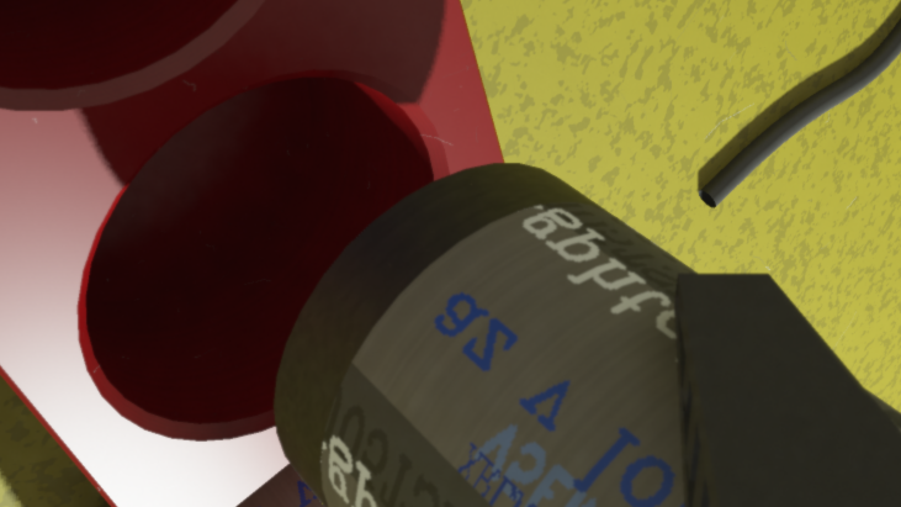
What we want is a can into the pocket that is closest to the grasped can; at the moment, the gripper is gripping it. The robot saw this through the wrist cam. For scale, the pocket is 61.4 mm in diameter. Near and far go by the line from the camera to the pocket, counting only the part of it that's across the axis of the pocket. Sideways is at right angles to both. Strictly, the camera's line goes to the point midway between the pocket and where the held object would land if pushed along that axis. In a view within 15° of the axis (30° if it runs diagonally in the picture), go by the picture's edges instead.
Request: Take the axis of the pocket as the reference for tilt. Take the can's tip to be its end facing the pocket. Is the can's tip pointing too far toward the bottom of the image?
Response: No
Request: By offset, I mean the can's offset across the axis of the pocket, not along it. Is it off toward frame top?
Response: Yes
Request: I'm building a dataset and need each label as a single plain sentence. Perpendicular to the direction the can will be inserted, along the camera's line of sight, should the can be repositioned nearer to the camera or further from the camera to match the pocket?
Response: It should be repositioned nearer to the camera.
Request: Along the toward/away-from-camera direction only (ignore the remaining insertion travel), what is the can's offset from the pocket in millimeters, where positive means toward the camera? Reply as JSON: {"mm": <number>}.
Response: {"mm": -5.7}
